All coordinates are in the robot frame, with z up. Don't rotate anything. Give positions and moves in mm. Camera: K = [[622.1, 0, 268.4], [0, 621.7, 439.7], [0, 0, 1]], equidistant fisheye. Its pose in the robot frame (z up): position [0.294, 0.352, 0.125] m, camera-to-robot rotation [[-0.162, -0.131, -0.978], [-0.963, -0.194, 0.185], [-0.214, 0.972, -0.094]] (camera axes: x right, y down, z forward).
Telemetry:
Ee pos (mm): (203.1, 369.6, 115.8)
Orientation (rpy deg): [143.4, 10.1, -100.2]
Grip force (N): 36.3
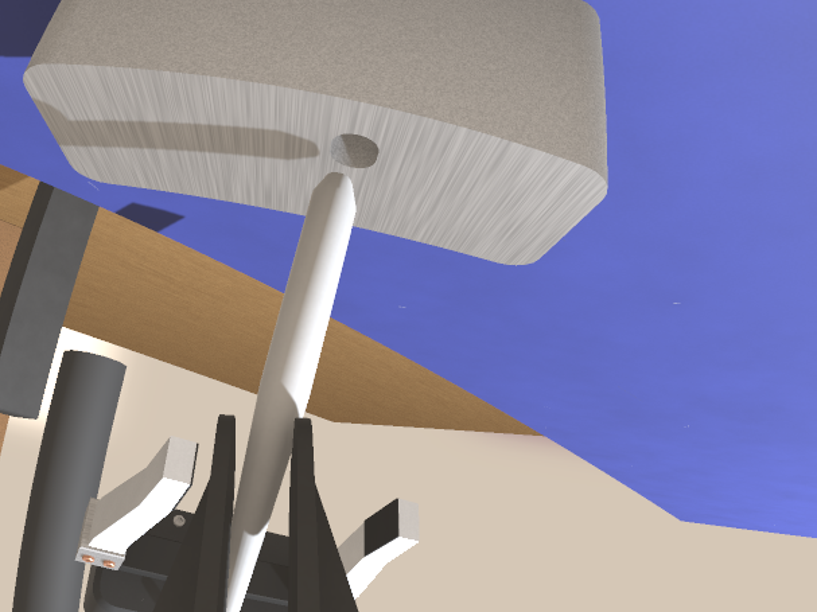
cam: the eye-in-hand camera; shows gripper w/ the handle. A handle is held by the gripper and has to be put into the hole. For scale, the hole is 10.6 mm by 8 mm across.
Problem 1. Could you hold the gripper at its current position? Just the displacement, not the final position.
(0.0, 0.0, 0.0)
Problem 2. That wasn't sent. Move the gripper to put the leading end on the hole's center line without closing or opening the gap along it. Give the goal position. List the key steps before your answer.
Now at (203.1, 369.6, 115.8)
Move by (0.9, -1.5, 0.0)
x: 203.1 + 0.9 = 204.0
y: 369.6 - 1.5 = 368.1
z: 115.8 + 0.0 = 115.8
=> (204.0, 368.1, 115.8)
